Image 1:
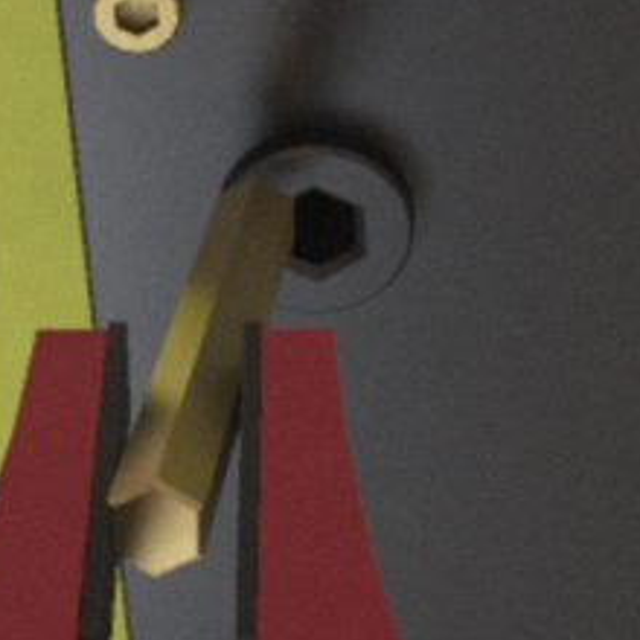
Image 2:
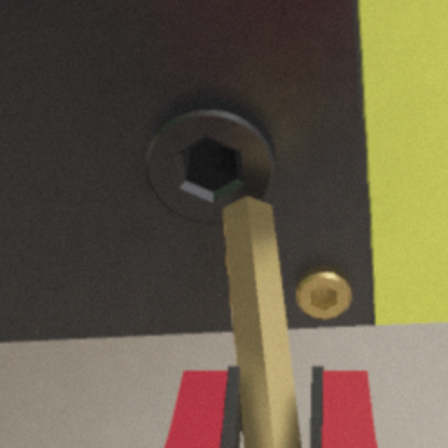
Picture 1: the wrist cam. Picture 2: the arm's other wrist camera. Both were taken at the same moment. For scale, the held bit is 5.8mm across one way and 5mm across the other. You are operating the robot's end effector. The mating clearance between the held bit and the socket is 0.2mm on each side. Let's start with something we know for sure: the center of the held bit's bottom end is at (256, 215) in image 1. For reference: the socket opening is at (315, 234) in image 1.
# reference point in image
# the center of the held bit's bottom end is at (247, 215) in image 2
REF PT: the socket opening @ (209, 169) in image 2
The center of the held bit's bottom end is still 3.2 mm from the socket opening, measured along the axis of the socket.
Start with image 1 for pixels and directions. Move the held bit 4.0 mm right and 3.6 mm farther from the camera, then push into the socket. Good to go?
No. Tilt the held bit's tail end 6° right and 10° farther from the camera, pivoting on its tip. Roll it 3° counterclockwise, as seen from its tail end. Then make that move, and guide it straight in.
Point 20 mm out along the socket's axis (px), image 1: (318, 413)
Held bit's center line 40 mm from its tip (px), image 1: (161, 508)
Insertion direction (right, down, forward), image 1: [0.00, -0.49, 0.87]
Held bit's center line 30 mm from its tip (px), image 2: (270, 430)
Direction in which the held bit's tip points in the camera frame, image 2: [-0.11, -0.64, 0.76]
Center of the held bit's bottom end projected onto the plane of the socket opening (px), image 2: (248, 200)
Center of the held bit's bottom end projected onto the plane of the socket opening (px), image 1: (256, 189)

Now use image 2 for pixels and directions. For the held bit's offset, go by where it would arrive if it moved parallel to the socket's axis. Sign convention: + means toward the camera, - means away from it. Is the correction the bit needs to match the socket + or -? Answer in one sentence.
The correction is +.

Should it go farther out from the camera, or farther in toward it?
Farther in toward the camera, 3.1 mm.

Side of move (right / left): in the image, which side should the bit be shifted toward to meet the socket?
Left

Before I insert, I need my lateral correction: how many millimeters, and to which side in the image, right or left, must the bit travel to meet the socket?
4.4 mm, left

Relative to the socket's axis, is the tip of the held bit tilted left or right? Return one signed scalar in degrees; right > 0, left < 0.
-8

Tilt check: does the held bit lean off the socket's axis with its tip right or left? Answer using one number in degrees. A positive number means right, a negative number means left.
-8
